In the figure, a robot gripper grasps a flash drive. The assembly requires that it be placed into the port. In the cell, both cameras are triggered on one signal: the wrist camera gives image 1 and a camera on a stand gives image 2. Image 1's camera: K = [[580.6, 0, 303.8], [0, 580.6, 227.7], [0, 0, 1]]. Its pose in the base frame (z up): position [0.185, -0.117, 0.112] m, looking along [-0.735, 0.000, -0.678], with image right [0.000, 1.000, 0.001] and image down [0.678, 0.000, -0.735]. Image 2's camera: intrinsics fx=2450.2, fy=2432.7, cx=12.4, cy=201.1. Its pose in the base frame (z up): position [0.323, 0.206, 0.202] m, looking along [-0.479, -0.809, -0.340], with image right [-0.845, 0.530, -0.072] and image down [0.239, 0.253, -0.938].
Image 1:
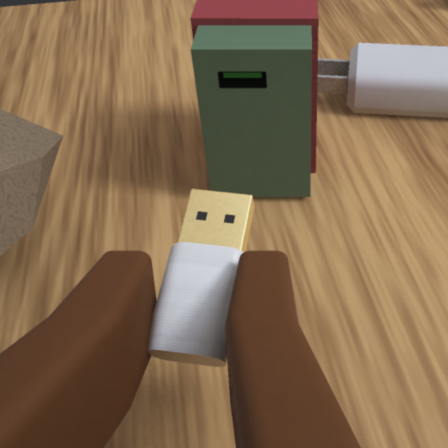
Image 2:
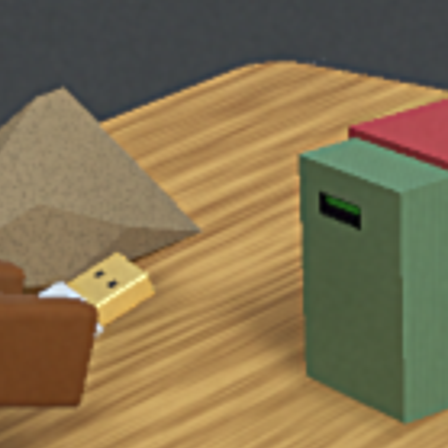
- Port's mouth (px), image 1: [242, 80]
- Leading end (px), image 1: [223, 197]
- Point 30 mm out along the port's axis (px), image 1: [231, 148]
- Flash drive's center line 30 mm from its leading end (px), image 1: [189, 348]
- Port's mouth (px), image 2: [339, 210]
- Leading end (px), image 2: [136, 272]
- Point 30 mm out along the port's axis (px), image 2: [210, 249]
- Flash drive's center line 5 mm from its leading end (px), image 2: [113, 286]
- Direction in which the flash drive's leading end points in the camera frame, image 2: [0.83, -0.52, 0.22]
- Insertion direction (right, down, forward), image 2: [0.84, -0.24, 0.48]
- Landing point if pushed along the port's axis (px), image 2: [339, 210]
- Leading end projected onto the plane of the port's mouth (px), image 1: [242, 80]
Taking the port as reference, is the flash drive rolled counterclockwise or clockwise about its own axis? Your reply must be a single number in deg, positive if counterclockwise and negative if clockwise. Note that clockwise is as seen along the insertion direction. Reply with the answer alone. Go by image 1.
0
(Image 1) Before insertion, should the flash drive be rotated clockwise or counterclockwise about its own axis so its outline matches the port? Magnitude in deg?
0°
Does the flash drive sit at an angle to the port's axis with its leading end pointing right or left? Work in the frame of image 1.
Right
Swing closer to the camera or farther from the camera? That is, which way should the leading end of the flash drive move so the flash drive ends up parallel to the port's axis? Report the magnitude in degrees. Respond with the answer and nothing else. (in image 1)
Farther, 22°
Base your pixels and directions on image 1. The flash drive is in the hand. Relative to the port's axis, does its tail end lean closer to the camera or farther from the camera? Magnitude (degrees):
Farther, 22°
